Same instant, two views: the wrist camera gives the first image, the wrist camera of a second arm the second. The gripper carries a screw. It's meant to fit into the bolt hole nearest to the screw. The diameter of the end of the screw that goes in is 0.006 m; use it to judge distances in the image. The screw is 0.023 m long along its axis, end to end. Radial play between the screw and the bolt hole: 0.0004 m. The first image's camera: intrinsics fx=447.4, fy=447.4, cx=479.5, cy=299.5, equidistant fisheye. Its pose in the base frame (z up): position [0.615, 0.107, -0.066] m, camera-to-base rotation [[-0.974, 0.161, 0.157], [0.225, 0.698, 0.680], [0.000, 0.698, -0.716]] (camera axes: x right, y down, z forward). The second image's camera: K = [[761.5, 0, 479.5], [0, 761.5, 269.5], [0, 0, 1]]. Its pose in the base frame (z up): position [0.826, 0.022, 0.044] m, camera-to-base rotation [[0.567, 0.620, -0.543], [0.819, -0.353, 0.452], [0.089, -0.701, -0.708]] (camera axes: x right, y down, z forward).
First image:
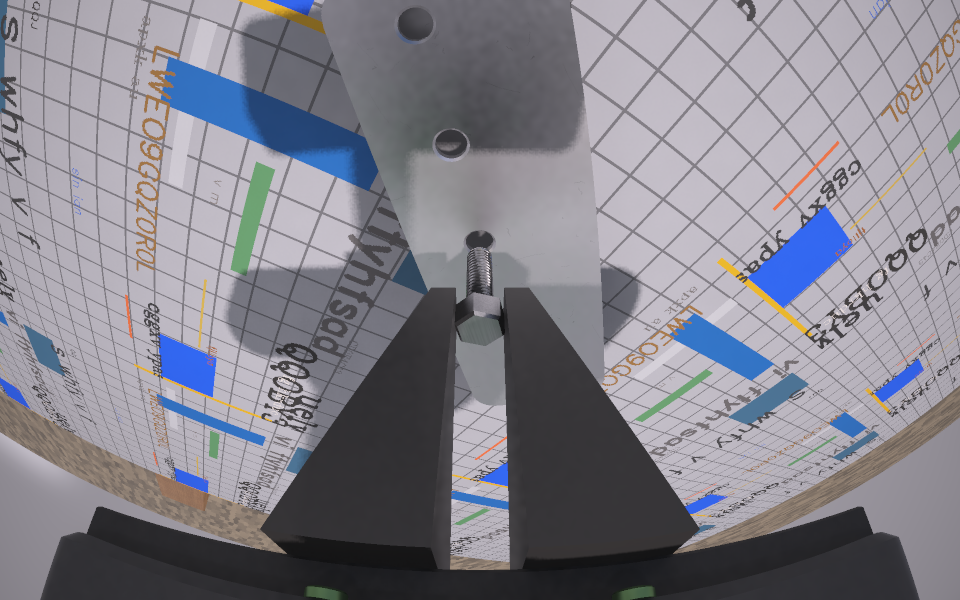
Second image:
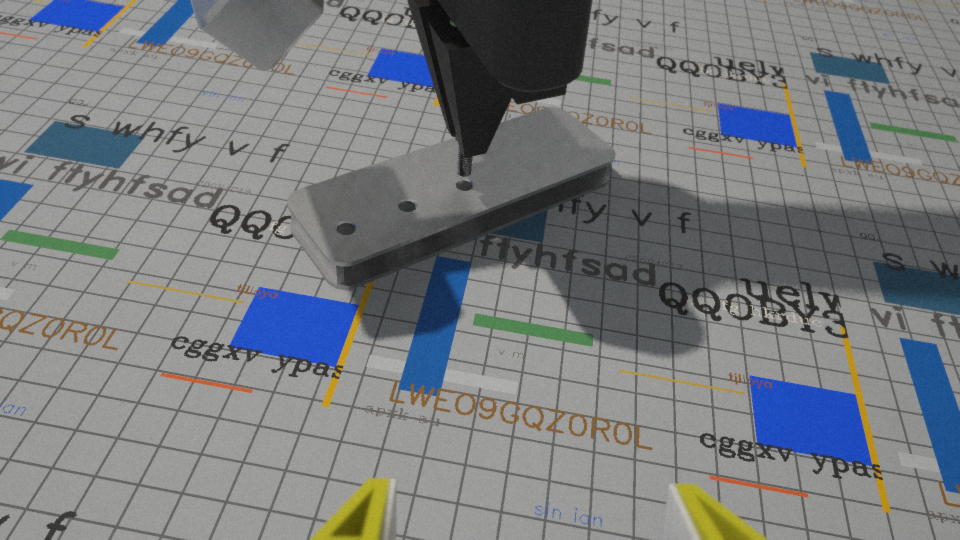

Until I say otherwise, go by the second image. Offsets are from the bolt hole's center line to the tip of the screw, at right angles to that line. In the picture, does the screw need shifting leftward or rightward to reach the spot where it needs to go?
It needs shifting rightward.
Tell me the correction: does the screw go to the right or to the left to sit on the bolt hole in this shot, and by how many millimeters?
To the right, 0.6 millimeters
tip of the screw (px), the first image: (479, 256)
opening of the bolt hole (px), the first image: (479, 243)
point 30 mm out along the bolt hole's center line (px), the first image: (479, 335)
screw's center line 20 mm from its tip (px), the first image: (479, 318)
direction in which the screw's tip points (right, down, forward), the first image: [-0.01, -0.70, 0.72]
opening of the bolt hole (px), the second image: (464, 184)
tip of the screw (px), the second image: (463, 173)
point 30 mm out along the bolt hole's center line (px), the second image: (470, 123)
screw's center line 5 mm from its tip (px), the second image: (464, 163)
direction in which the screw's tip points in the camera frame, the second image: [-0.09, 0.70, 0.70]
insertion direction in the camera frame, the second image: [-0.09, 0.70, 0.71]
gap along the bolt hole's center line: 6.2 mm
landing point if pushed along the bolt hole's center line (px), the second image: (462, 185)
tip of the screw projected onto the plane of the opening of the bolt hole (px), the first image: (479, 240)
